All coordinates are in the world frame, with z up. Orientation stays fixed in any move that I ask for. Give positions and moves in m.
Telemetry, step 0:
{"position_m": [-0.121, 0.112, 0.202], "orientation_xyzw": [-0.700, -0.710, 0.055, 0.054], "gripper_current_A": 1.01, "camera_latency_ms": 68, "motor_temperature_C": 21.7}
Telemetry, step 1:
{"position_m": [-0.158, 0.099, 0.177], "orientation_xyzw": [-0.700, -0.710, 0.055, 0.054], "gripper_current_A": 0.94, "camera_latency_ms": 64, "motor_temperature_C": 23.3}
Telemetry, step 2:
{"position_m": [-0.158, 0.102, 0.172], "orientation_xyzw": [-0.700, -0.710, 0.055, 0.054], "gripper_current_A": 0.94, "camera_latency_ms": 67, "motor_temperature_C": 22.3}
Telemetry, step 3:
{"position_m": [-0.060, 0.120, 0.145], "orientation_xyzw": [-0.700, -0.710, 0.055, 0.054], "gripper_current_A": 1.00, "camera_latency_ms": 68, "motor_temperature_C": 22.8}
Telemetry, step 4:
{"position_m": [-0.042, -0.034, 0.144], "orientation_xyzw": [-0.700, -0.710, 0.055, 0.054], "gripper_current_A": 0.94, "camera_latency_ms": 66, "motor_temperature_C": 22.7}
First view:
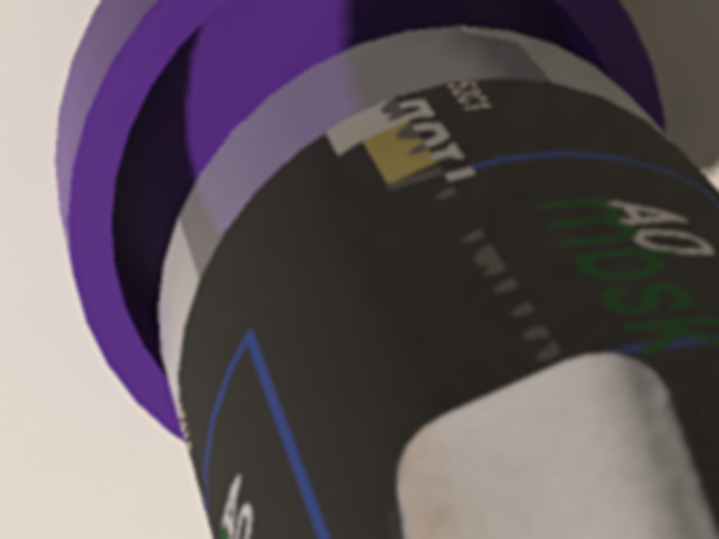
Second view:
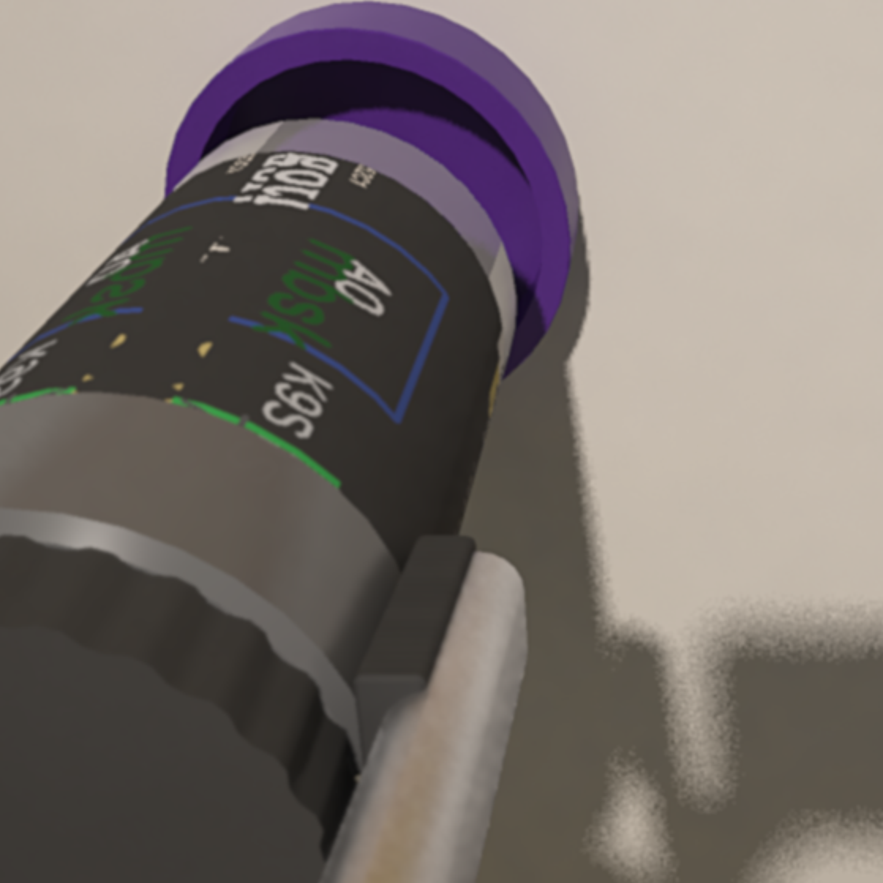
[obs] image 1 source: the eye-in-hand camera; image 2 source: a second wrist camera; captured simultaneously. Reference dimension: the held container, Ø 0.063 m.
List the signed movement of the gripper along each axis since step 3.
[0.018, -0.154, -0.001]

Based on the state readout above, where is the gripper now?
[-0.042, -0.034, 0.144]

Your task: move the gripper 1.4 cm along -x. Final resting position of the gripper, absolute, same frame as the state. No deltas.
[-0.056, -0.034, 0.144]
